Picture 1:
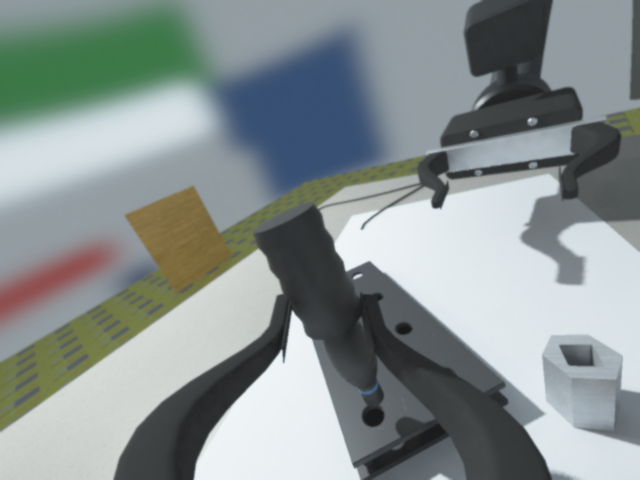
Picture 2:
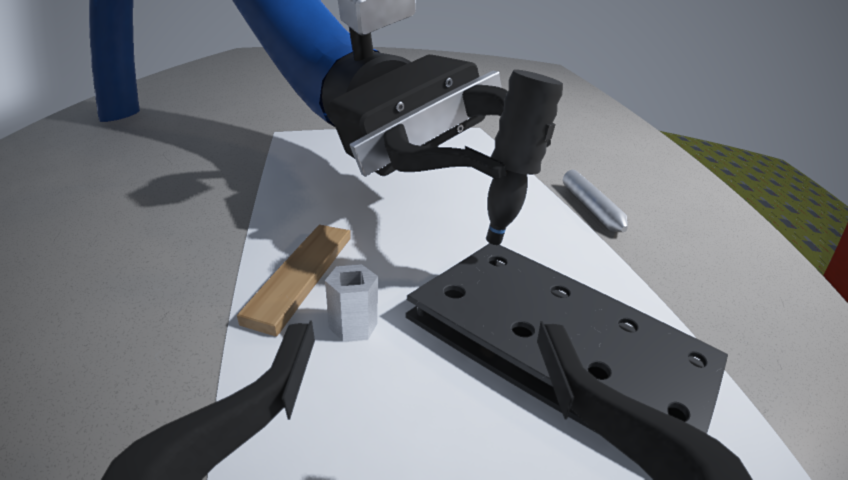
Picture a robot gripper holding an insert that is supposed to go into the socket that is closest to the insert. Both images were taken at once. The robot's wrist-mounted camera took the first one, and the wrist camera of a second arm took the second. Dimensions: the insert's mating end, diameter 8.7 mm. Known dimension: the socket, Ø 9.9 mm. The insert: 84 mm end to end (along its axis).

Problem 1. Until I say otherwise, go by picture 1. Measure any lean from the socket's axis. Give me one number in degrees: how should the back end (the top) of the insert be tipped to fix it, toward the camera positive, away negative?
+5°
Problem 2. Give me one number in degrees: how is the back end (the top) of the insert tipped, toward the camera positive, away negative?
-5°
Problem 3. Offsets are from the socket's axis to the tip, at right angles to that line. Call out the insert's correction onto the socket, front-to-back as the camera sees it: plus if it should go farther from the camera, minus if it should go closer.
+2.4 mm
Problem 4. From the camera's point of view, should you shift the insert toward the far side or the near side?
The far side
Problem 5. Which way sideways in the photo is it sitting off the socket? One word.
right
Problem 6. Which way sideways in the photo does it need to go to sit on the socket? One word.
left
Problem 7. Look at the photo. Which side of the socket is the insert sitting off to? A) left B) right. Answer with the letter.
B
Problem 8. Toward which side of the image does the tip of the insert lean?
Right
